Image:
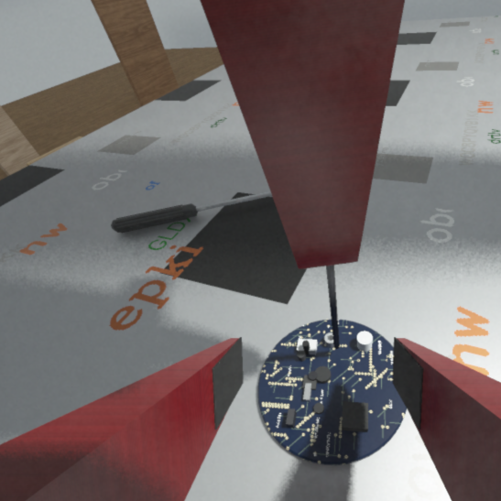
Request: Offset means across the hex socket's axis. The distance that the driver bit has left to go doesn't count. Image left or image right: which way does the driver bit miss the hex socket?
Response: Image right

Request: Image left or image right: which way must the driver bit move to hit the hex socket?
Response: Image left

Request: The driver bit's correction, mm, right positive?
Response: -3 mm

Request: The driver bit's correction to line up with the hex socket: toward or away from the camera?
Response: Away

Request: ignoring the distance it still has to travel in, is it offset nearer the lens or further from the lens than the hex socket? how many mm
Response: nearer the lens, 7 mm

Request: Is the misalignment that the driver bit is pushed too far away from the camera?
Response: No

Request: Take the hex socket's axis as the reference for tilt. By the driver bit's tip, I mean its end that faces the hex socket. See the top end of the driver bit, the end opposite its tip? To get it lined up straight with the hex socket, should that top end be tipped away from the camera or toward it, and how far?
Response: Away from the camera, 6 degrees.
